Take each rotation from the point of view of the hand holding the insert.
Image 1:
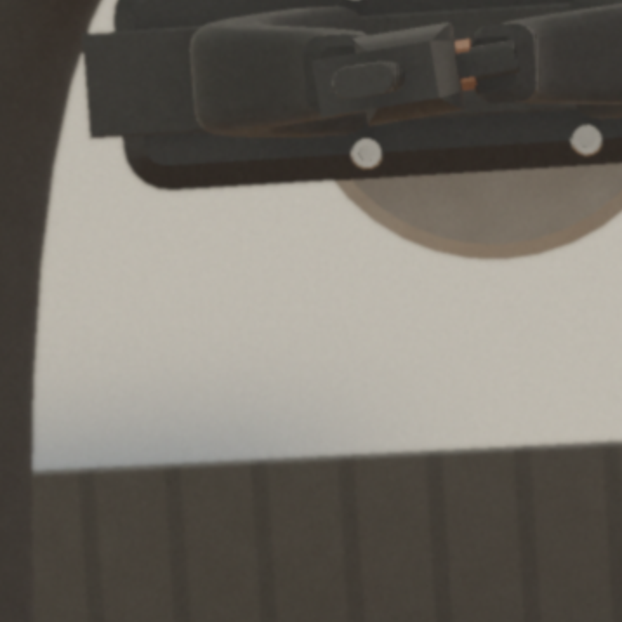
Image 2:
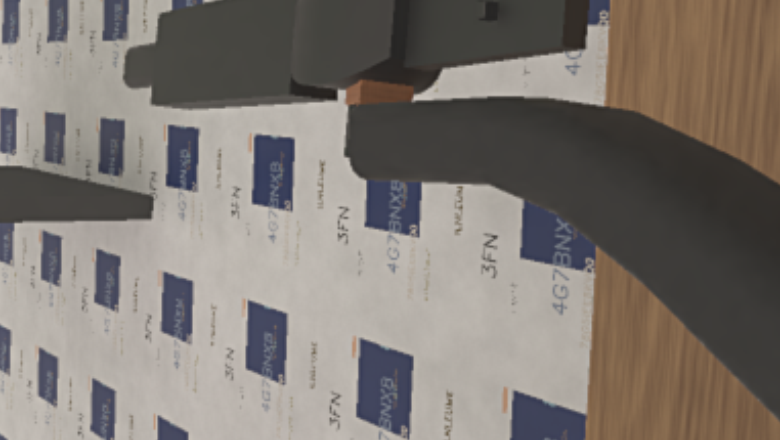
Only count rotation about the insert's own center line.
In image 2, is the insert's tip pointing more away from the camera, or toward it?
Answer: Away

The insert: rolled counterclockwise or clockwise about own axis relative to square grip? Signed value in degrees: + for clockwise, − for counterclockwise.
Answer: 6

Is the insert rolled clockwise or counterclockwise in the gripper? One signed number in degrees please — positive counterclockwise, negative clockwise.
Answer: -6
